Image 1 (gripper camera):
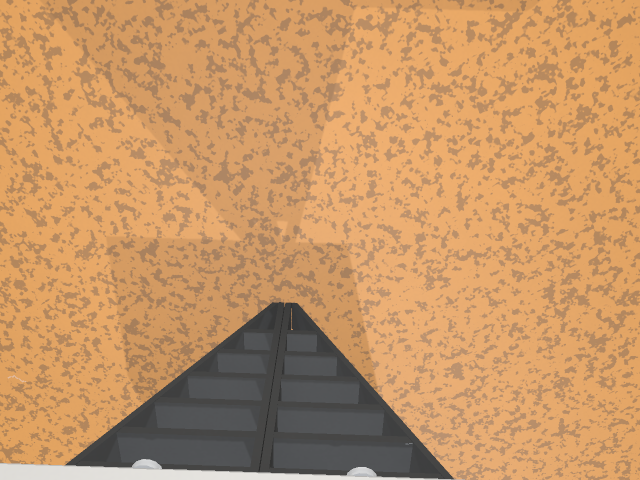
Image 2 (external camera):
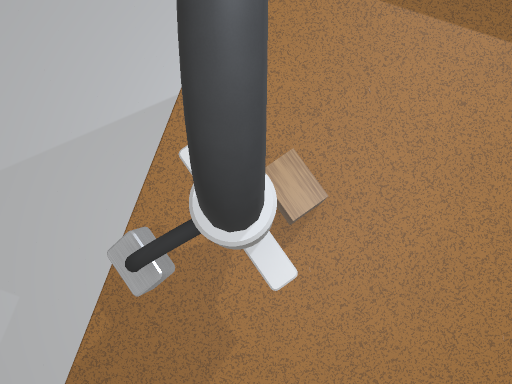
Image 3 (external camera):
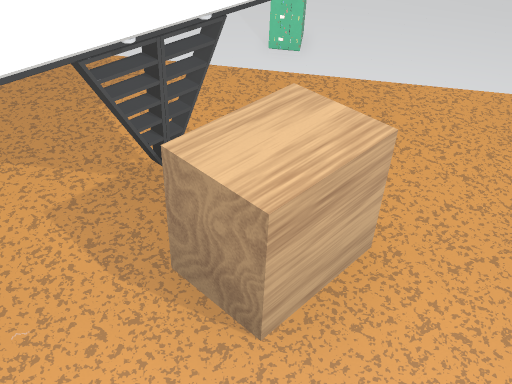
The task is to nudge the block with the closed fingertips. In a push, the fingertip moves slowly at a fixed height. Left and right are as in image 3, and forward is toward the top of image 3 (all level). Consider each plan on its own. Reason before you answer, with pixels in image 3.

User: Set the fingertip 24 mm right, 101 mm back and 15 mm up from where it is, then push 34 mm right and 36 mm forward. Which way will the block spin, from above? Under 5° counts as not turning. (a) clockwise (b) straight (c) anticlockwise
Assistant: Center of mass: [278, 202]
Path: [195, 329] to [312, 241]
Looking along the push, its line passes 20 mm right of the center of mass.
Pushing on the right turns it counterclockwise.
Answer: c

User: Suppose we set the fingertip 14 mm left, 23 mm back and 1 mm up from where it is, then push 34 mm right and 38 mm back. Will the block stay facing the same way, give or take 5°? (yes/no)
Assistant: Center of mass: [278, 202]
Path: [120, 189] to [197, 260]
Looking along the push, its line passes 30 mm right of the center of mass.
Pushing on the right turns it counterclockwise.
Answer: no
